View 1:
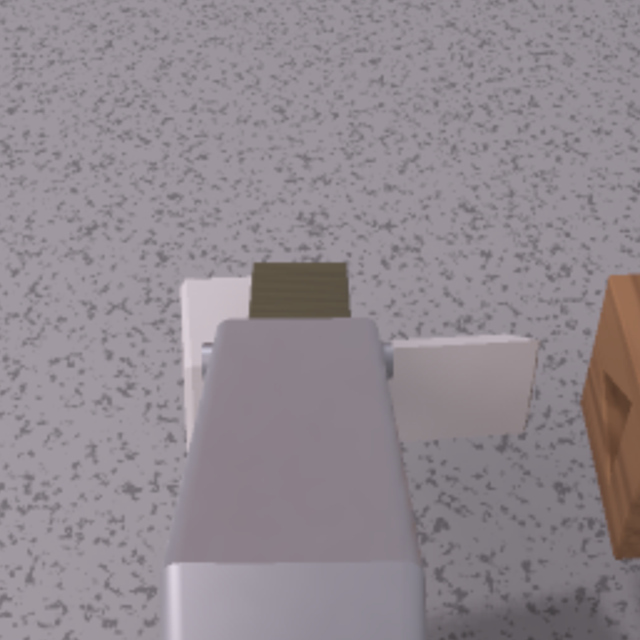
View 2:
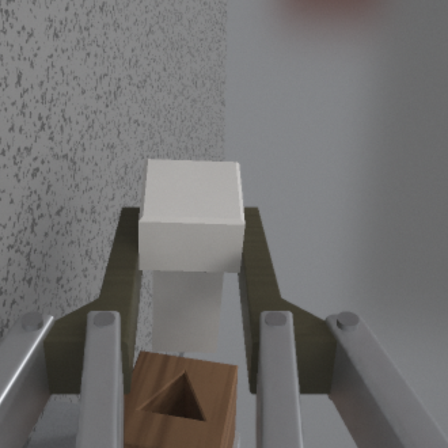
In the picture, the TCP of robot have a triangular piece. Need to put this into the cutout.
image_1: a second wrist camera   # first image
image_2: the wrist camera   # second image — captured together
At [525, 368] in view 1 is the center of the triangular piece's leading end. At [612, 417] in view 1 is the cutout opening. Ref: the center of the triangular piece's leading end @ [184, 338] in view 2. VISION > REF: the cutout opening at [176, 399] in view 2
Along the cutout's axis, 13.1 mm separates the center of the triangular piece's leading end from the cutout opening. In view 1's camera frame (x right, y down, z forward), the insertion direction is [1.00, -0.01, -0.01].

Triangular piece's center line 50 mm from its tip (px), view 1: [228, 384]
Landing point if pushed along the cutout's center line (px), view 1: [599, 366]
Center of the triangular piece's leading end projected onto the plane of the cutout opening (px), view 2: [184, 370]
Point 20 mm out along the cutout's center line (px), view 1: [493, 422]
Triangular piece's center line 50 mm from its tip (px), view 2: [191, 209]
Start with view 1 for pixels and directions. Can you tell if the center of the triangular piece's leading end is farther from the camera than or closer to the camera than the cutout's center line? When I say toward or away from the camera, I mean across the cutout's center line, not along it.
Farther
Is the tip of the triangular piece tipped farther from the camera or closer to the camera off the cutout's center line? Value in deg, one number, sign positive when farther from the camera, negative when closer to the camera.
+6.7
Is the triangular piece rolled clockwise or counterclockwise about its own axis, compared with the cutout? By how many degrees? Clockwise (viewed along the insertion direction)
Counterclockwise, 12.0°
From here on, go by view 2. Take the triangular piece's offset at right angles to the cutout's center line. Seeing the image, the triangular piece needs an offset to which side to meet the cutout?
The left
